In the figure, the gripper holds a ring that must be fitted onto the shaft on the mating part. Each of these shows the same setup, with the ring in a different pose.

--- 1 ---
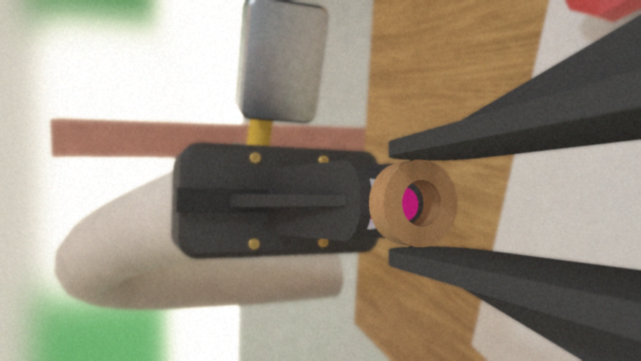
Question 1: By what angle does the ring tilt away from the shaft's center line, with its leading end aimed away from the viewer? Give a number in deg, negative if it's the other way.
0
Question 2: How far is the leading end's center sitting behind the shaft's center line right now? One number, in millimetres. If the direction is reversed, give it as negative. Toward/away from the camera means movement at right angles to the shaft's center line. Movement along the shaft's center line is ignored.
-0.9
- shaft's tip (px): (403, 204)

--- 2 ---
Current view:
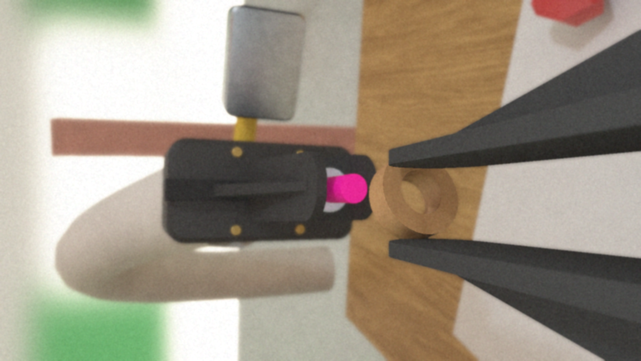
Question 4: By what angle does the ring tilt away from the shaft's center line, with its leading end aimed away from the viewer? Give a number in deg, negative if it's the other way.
-1
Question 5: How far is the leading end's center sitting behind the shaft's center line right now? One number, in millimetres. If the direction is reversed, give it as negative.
+2.2
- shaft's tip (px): (354, 188)
